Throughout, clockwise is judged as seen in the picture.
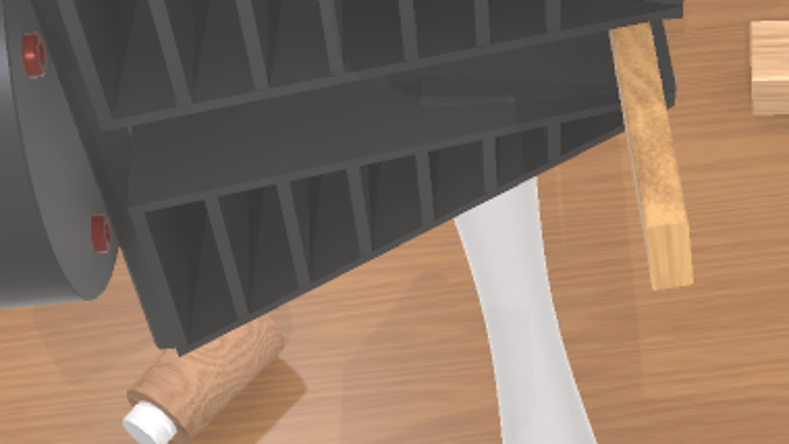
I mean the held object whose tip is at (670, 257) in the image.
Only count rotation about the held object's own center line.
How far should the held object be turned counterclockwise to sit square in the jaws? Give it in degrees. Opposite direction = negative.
-6
